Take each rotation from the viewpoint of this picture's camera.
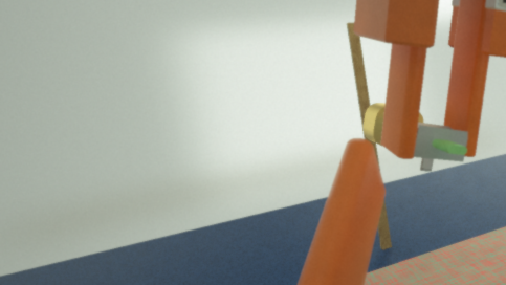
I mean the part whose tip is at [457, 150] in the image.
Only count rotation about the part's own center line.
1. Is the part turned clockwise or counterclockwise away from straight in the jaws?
Clockwise
